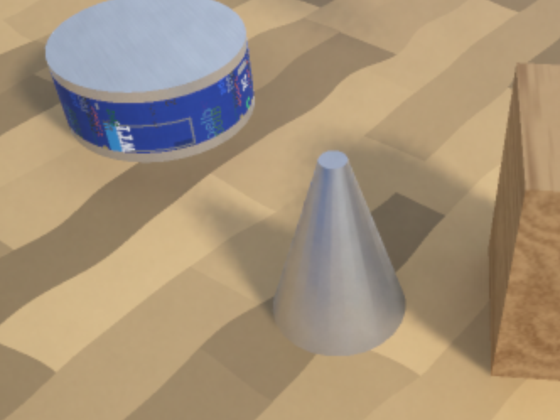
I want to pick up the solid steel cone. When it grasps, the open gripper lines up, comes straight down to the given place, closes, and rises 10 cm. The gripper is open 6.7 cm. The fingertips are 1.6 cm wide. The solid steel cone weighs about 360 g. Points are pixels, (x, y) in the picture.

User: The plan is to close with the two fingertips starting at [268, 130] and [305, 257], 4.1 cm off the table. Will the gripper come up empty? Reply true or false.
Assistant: true
